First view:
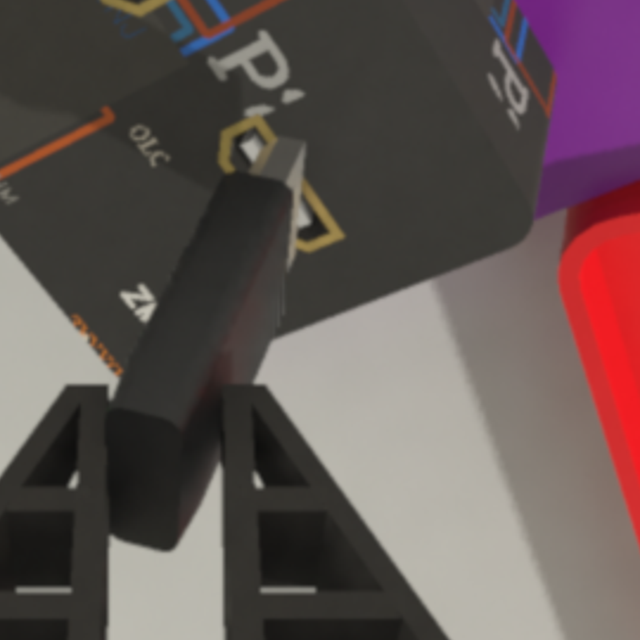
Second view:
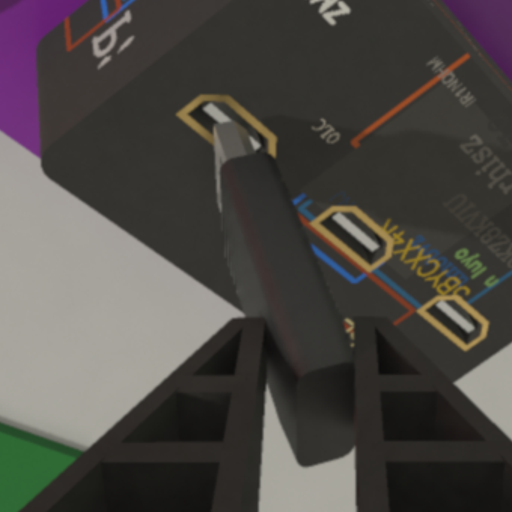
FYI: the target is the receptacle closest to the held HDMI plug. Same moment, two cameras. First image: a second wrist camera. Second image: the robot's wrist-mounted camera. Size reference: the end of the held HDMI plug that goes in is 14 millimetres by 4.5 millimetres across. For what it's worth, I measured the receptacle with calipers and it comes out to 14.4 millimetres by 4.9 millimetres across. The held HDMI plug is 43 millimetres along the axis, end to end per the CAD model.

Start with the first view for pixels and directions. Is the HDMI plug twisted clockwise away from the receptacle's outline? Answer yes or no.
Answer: Yes
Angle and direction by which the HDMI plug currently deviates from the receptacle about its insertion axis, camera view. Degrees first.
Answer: 37° clockwise
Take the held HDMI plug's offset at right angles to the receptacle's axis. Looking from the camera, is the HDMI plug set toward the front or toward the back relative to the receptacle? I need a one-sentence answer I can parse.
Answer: It is set toward the front.
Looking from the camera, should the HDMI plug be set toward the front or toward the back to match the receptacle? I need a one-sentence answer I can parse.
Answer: It should be set toward the back.
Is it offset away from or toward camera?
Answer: Toward
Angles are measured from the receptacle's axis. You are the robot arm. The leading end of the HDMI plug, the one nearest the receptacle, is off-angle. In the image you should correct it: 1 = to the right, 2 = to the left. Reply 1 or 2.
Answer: 2
